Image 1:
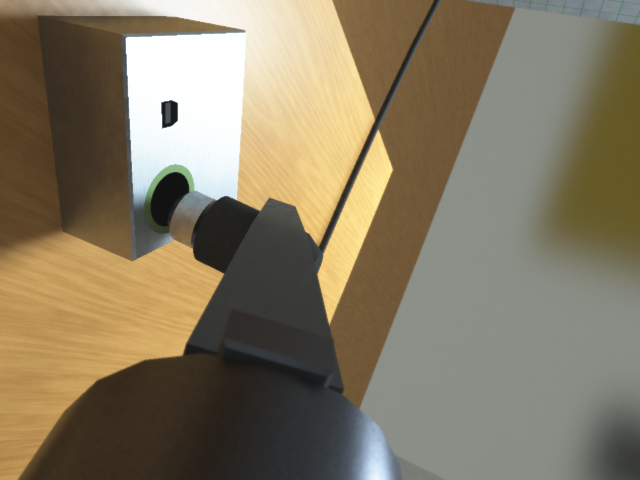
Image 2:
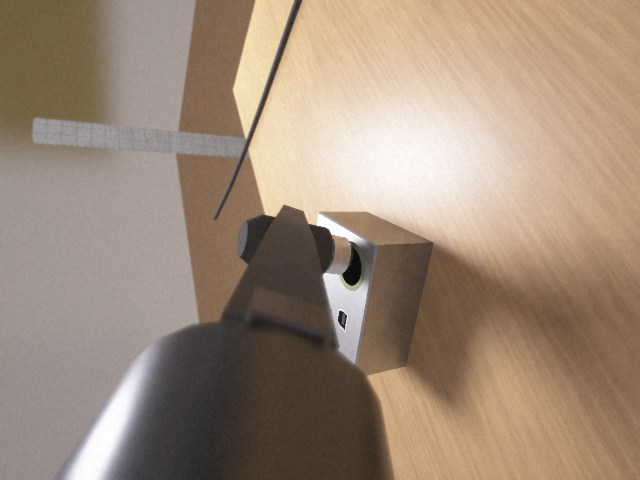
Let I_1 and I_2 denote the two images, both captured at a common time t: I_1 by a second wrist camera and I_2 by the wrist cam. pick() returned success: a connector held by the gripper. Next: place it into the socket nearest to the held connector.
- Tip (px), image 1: (179, 212)
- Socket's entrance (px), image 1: (170, 199)
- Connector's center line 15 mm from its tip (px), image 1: (216, 229)
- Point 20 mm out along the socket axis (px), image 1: (218, 216)
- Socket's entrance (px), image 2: (350, 266)
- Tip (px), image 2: (346, 256)
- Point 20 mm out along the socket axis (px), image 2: (314, 268)
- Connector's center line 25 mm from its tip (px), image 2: (299, 248)
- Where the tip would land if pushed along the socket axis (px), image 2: (350, 256)
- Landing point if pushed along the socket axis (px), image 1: (173, 210)
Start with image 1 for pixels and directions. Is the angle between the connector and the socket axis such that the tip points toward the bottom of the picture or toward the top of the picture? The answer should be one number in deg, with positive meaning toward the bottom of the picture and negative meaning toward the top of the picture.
-5
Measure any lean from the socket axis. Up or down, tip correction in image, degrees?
Down 5°
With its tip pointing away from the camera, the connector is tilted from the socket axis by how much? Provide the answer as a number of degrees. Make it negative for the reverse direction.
-11
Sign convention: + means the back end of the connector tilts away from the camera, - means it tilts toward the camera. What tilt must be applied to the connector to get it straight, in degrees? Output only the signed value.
-11
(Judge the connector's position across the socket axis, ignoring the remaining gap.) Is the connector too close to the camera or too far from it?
Too far
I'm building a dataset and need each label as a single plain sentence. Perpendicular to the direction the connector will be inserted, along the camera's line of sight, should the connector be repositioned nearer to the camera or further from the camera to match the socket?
It should be repositioned nearer to the camera.
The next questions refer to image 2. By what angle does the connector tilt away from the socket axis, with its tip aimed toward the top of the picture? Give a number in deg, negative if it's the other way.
-12
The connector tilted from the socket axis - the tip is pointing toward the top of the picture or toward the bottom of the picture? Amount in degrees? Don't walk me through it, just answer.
Down, 12°
